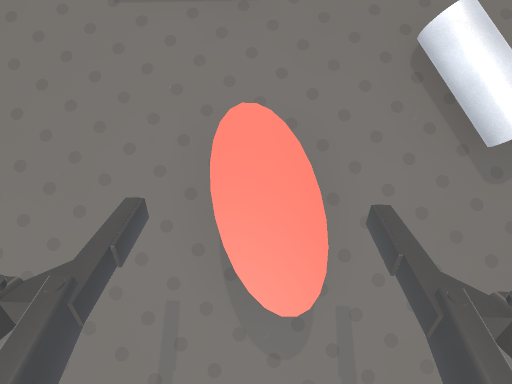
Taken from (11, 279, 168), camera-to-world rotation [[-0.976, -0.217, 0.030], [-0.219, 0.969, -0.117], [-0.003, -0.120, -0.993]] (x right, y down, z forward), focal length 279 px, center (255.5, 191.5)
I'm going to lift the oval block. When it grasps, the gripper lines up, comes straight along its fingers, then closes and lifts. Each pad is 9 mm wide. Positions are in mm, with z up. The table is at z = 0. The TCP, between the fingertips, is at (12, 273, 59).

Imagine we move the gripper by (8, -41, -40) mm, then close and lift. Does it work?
Yes.

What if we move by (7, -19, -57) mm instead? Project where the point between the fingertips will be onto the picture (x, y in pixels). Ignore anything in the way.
(252, 182)
